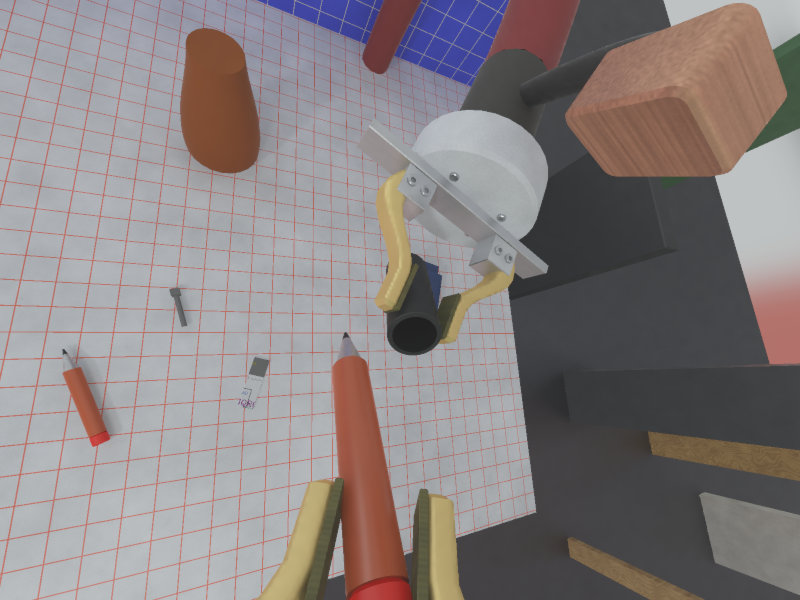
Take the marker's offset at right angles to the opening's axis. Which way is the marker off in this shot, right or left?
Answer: It's off to the left.
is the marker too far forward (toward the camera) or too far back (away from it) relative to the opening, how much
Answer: too far forward, 3.0 mm
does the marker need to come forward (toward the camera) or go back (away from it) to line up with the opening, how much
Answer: back, 3.0 mm
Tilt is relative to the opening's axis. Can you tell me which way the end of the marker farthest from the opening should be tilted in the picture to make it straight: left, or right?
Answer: Left
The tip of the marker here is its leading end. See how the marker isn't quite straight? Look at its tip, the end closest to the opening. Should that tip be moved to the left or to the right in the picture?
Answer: Right
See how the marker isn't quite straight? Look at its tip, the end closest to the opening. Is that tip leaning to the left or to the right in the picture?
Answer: Left
